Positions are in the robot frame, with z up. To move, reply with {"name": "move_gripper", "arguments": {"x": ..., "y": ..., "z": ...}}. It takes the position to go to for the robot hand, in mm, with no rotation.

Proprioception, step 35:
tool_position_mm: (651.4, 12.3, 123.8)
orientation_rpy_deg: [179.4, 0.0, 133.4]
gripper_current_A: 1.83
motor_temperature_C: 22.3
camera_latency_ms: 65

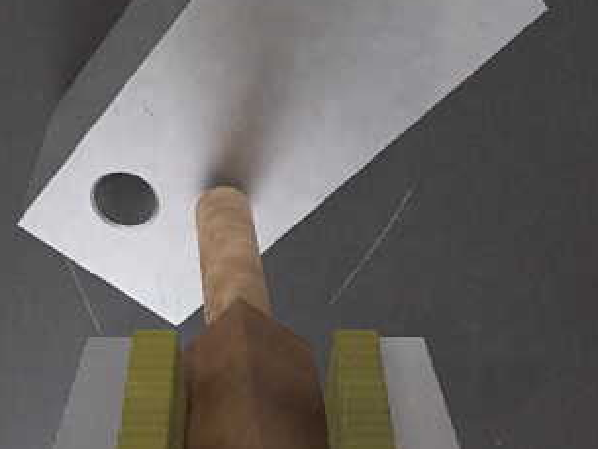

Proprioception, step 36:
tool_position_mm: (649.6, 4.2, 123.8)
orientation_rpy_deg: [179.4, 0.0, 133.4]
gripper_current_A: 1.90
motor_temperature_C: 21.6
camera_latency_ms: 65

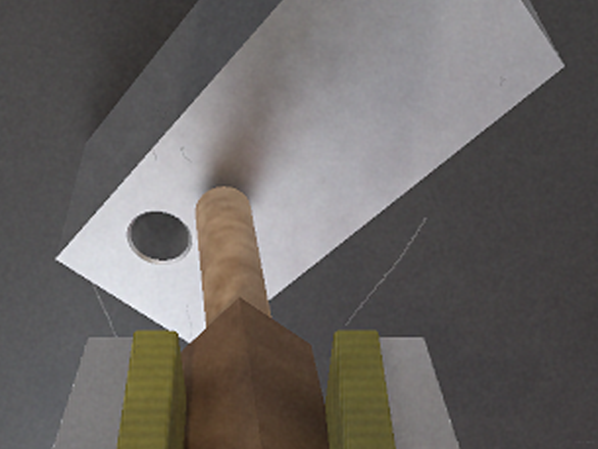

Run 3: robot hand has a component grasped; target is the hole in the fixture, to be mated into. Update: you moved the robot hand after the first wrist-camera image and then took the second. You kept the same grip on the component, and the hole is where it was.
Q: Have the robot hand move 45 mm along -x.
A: {"name": "move_gripper", "arguments": {"x": 604.6, "y": 4.2, "z": 123.8}}

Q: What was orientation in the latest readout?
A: [179.4, 0.0, 133.4]
